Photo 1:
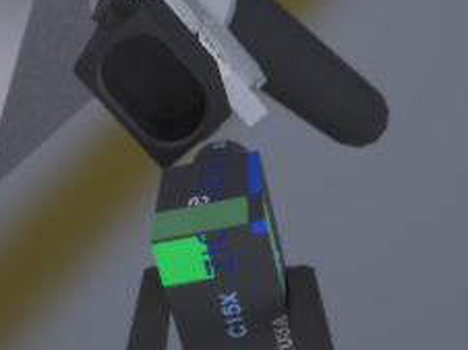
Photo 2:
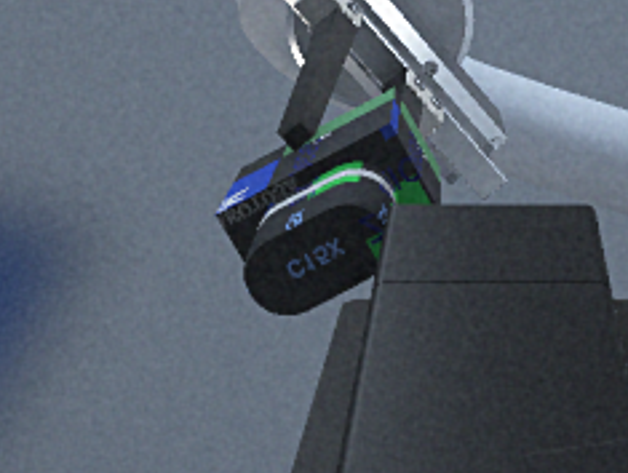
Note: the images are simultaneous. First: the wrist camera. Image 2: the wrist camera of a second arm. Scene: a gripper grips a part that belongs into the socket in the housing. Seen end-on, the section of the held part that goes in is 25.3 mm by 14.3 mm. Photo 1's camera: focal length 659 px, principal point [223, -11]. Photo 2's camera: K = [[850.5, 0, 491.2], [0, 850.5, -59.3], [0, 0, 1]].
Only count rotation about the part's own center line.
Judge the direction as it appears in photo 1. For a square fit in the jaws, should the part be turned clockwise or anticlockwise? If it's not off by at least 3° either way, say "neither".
clockwise
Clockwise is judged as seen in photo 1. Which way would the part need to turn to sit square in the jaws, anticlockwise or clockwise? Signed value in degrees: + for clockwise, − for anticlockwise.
12
